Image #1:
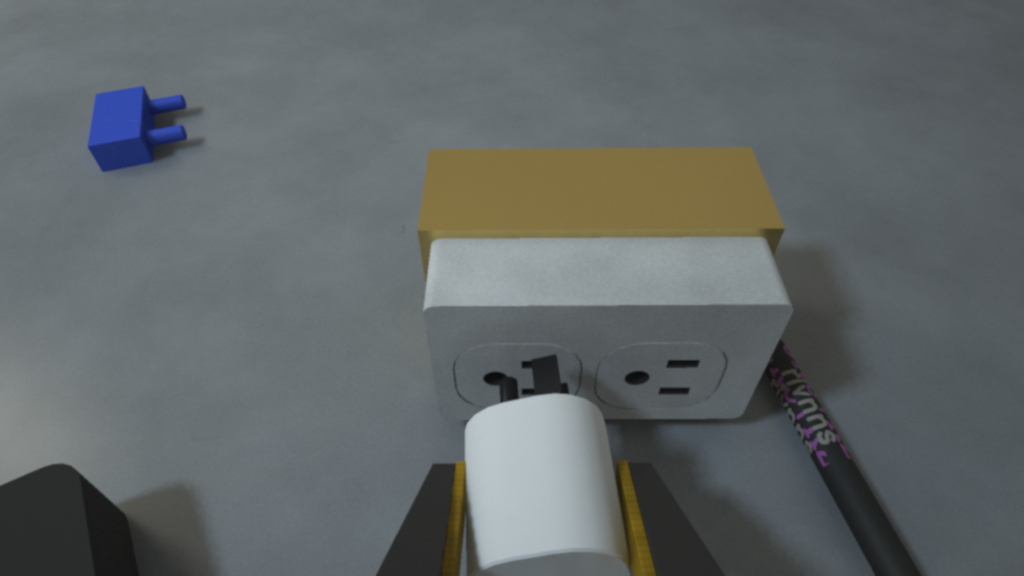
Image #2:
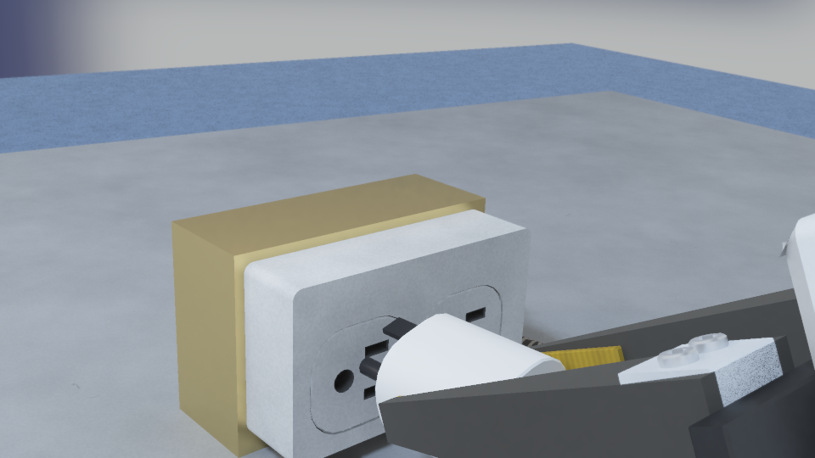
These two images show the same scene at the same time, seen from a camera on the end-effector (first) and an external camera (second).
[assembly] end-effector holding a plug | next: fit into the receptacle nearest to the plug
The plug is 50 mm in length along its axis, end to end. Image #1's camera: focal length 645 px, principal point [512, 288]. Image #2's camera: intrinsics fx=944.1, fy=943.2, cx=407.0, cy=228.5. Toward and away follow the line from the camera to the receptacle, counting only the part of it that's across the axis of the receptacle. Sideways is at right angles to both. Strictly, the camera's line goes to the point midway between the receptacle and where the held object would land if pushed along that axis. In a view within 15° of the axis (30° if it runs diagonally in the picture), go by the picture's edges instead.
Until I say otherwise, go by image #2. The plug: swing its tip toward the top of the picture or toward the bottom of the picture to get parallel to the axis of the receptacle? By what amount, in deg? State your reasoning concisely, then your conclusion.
Tip at [380, 353]
20 mm back along its center line: [434, 379]
If it were straight, that would be at [430, 382]
The difference has a component of 4.1 px toward the top of the picture
At about 3.99 px/mm, that's 4.1 / 3.99 = 1.0 mm
Its tail end leans asin(1.0 / 20) = 3° that way, so its tip points toward the bottom of the picture
So: up, 3°
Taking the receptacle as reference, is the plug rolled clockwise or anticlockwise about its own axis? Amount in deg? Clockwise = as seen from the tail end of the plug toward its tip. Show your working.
Across its tip, its midline runs from [358, 369] to [402, 338]
Matched to the receptacle, that would run from [357, 362] to [402, 345]
So it's rolled about 15° anticlockwise
So: anticlockwise, 15°
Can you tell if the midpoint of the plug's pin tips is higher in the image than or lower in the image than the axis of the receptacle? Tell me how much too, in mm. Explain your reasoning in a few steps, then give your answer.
Tip at [380, 353], receptacle at [361, 374]
Gap along the axis ≈ 3.9 mm
Pushed straight in, it lands at [371, 348]
Its miss has a component of 28.0 px toward the top of the picture
Scale that way ≈ 3.74 px/mm
Offset = 28.0 / 3.74 = 7.5 mm
So: higher, 7.5 mm
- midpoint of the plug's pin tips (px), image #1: [530, 375]
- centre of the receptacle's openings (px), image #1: [517, 378]
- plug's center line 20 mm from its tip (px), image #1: [537, 446]
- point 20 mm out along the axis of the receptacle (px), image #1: [518, 446]
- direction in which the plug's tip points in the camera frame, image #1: [-0.06, -0.73, 0.68]
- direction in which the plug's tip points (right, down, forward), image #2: [-0.70, -0.24, 0.68]
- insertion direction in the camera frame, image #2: [-0.65, -0.27, 0.71]
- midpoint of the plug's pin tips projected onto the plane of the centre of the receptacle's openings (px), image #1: [530, 363]
